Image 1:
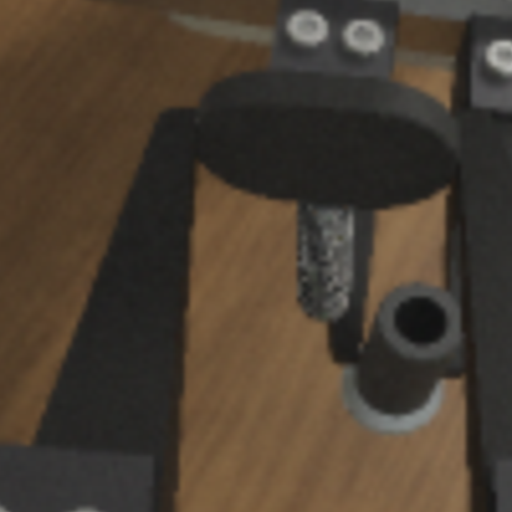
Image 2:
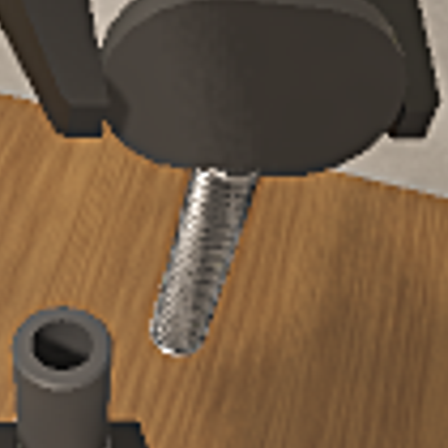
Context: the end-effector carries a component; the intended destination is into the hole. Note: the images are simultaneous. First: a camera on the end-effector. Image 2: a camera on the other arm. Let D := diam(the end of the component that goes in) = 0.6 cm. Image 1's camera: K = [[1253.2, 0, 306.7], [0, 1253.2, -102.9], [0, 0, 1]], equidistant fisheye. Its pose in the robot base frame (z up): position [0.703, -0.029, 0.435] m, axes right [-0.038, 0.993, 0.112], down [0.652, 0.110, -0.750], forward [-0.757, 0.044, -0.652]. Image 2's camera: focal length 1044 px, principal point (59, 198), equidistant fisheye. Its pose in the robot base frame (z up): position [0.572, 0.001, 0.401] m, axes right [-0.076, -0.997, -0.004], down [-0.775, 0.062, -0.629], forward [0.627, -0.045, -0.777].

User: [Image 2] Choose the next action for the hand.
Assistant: Swing the component's rear end 6° to the left, pivoting on its leading end. Move the component 11.8 mm to the left and 1.1 mm toward the viewer. Then slide it straight in.
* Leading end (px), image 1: (323, 300)
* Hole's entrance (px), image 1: (420, 320)
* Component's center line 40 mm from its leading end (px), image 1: (326, 105)
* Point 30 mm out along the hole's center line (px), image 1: (474, 194)
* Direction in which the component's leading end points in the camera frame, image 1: [0.00, 0.70, 0.71]
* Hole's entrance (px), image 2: (62, 344)
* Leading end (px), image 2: (177, 334)
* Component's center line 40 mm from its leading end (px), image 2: (270, 16)
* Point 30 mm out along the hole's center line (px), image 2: (61, 128)
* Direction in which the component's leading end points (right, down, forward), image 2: [-0.10, 0.69, 0.71]
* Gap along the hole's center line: 1.6 mm
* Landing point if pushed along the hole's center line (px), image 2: (175, 343)
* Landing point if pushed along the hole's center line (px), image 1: (321, 306)

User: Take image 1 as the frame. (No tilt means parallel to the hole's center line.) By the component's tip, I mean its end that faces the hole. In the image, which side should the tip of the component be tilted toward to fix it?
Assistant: Left

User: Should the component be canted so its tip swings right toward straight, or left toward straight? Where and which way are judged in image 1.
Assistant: Left
